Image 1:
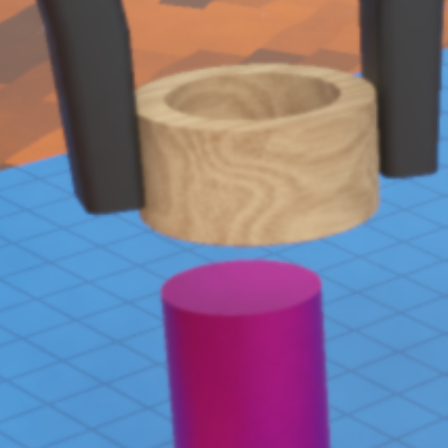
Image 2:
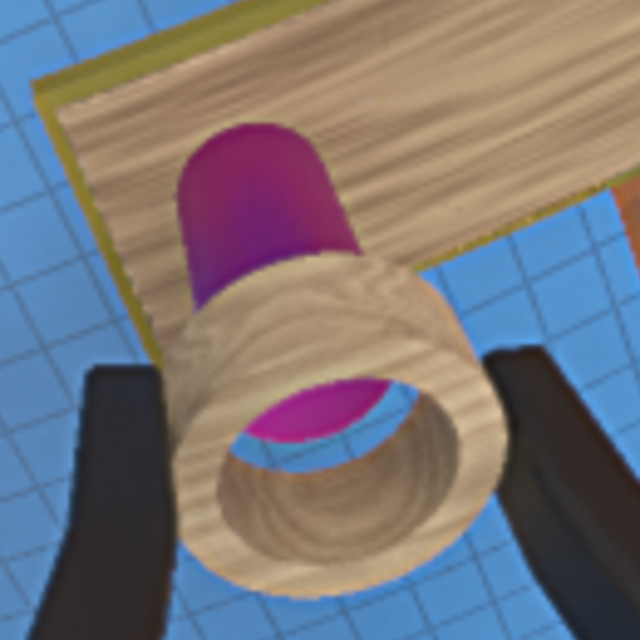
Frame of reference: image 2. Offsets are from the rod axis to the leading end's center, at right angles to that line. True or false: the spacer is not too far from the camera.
True
